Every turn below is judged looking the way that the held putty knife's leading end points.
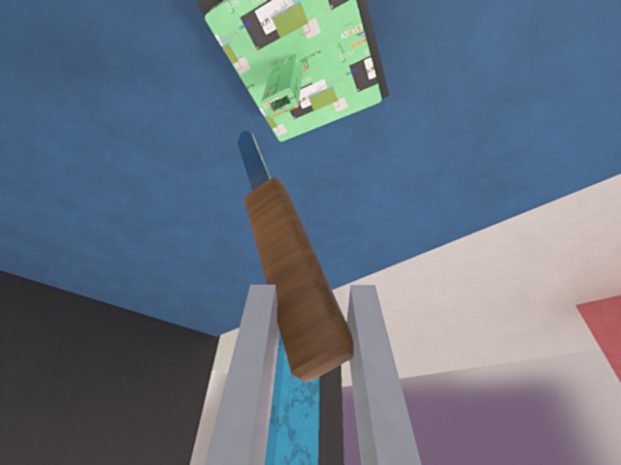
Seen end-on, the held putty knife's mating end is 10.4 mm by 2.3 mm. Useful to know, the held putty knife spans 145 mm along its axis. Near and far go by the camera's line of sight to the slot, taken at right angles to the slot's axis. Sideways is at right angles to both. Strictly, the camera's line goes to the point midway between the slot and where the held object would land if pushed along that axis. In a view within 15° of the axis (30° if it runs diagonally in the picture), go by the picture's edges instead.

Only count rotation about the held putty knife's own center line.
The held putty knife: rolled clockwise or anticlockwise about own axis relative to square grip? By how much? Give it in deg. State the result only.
anticlockwise, 29.1°
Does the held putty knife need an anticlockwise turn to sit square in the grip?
no
